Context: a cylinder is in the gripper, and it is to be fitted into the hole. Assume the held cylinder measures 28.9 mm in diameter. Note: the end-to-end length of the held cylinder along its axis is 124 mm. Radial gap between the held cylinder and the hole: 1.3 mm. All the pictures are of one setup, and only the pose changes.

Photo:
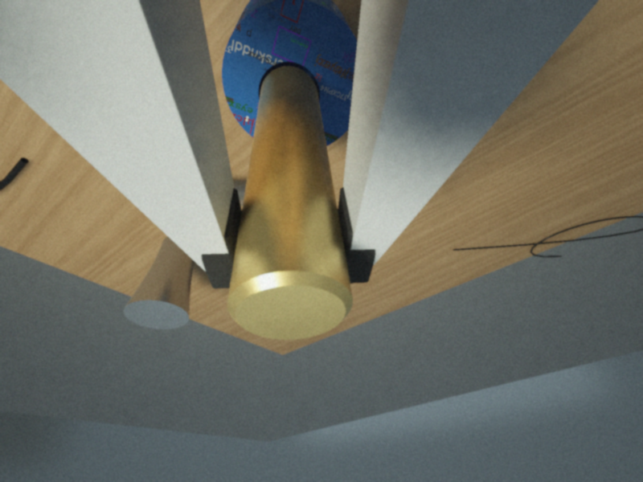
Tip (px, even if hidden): [289, 96]
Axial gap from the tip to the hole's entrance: 0.1 mm

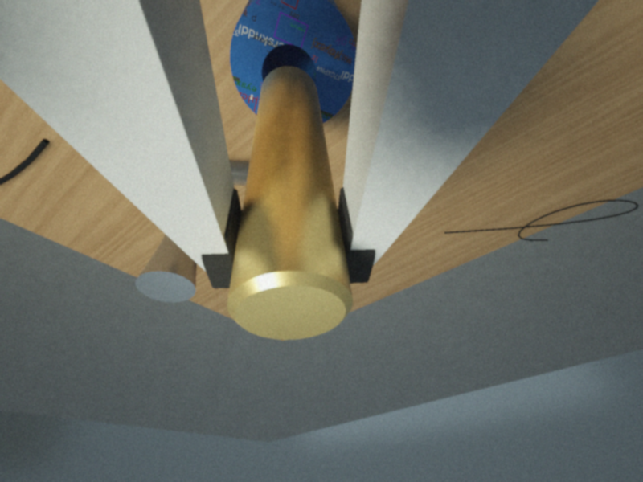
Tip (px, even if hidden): [289, 96]
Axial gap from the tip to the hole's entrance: 29.1 mm
